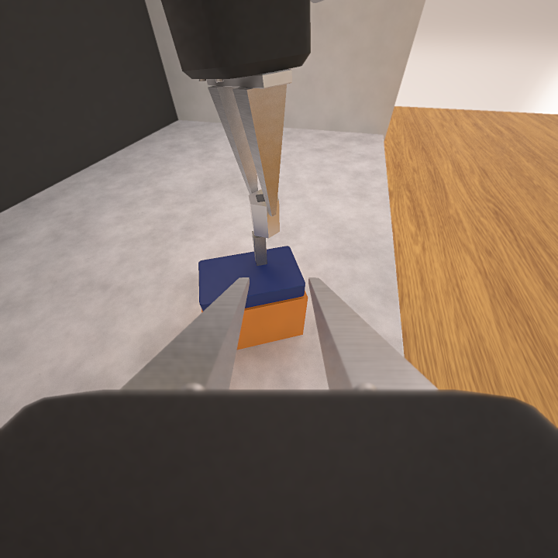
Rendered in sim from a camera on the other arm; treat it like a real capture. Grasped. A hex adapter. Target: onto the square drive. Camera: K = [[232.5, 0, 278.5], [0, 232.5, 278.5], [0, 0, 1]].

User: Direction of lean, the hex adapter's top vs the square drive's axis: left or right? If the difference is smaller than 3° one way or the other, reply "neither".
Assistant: neither
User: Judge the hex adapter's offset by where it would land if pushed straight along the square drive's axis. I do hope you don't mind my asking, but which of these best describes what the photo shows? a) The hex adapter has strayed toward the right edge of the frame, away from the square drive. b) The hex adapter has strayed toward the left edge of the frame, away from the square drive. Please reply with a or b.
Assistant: a
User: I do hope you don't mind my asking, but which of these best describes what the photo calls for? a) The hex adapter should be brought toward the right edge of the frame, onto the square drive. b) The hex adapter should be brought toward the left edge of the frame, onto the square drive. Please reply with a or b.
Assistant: b
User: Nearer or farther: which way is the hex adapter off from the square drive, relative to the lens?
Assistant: Farther
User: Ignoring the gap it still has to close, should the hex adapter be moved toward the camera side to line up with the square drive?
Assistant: Yes
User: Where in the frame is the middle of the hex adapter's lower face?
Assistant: (265, 229)
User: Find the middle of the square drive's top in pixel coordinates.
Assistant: (258, 233)
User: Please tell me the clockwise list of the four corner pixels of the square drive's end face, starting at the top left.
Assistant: (251, 231), (263, 229), (265, 236), (253, 238)
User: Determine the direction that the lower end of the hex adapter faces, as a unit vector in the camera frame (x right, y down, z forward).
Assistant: [0.02, 0.64, 0.77]
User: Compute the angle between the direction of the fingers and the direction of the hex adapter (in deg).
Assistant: 7.6°
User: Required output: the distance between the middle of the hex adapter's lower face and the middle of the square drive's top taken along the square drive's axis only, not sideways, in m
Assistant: 0.0029 m
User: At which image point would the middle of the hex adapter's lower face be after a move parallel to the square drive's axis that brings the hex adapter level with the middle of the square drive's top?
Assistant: (266, 231)
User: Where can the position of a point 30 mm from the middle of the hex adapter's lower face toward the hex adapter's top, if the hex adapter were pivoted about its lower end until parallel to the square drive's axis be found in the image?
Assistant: (264, 203)
